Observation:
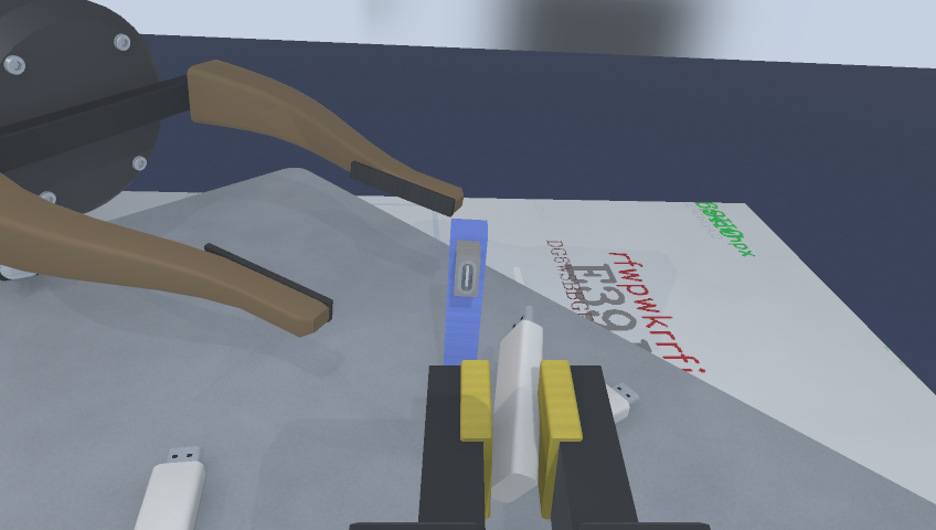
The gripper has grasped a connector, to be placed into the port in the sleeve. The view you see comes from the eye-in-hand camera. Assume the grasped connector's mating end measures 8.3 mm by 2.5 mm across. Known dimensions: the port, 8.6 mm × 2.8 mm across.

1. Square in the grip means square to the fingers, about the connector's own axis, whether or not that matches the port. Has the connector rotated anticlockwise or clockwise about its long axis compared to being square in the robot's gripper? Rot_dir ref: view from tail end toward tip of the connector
Clockwise

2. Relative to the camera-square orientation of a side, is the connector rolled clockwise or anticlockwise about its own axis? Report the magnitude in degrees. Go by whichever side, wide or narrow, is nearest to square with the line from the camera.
30° clockwise

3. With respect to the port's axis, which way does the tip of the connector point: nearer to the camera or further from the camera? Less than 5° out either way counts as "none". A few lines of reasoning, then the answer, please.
If it were straight, the connector would be seen about 36° from end-on
It's seen about 48° from end-on
Its tail end leans 48 - 36 = 12° further from the camera, so its tip points nearer to the camera
=> Nearer

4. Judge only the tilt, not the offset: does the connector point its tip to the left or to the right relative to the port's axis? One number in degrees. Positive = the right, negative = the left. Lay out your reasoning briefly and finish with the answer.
Tip at (522, 314)
30 mm back along its center line: (516, 413)
If it were straight, that would be at (532, 396)
The difference has a component of 16.0 px to the left
At about 4.54 px/mm, that's 16.0 / 4.54 = 3.5 mm
Its tail end leans asin(3.5 / 30) = 7° that way, so its tip points to the right
=> 7

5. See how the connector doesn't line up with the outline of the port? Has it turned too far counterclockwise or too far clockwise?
clockwise

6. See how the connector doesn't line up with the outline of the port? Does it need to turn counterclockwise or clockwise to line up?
counterclockwise

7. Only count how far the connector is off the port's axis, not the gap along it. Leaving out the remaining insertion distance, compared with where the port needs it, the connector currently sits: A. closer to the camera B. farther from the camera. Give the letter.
B
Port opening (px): (467, 277)
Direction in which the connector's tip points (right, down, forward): [0.11, -0.68, 0.72]
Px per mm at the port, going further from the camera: 3.2
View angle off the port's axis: 33°
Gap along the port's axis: 9.5 mm
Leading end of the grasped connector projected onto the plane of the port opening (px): (520, 293)
